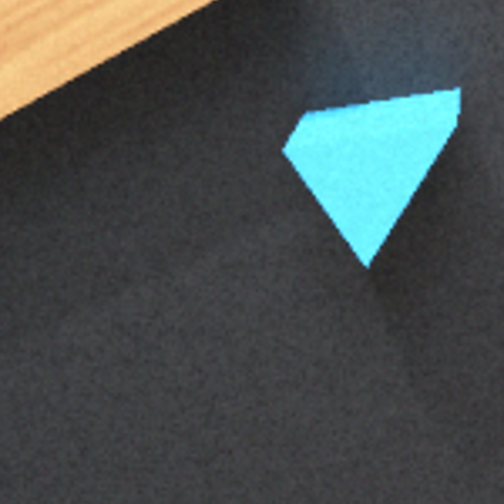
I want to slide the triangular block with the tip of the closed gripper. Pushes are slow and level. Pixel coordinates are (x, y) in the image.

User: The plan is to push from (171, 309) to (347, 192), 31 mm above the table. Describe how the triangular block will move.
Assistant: It slides along with almost no turn.
